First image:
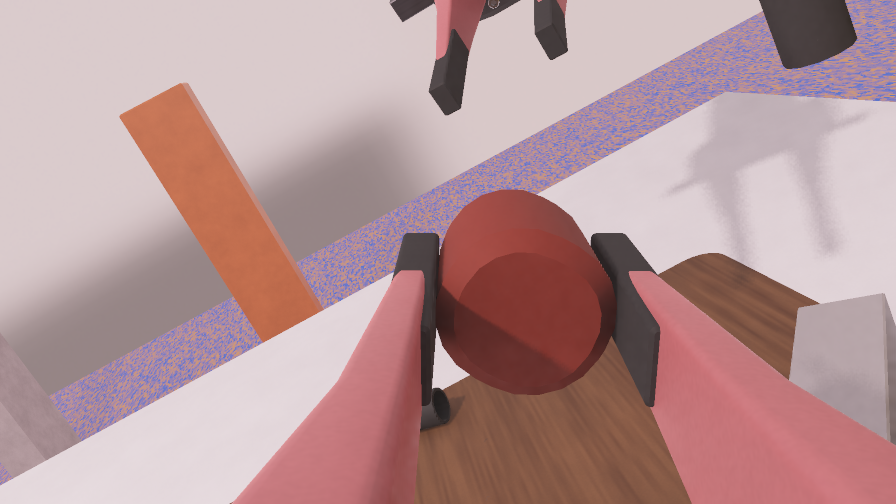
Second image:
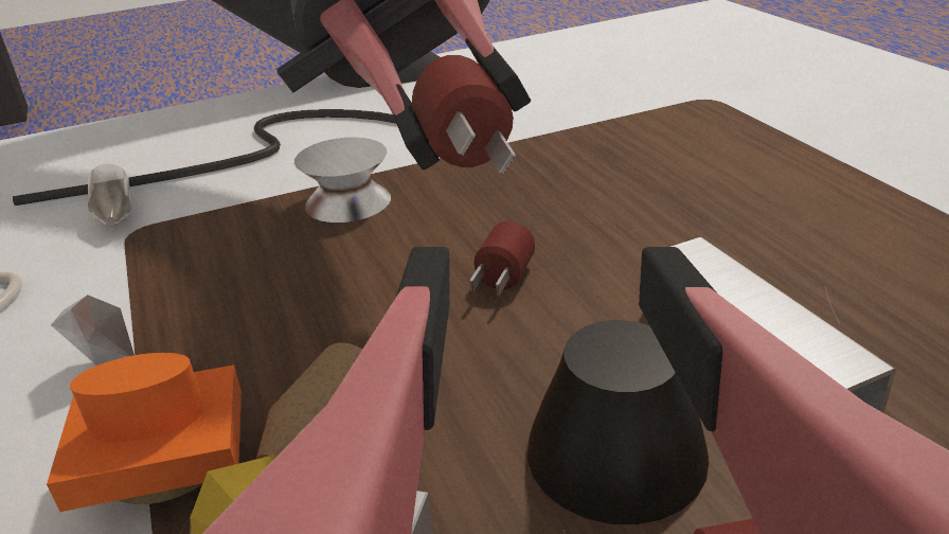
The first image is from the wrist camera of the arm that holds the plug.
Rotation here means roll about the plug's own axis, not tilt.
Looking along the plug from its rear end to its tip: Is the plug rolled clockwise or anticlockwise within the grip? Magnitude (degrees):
29 degrees clockwise
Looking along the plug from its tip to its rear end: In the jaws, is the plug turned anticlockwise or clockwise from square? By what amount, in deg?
29 degrees anticlockwise
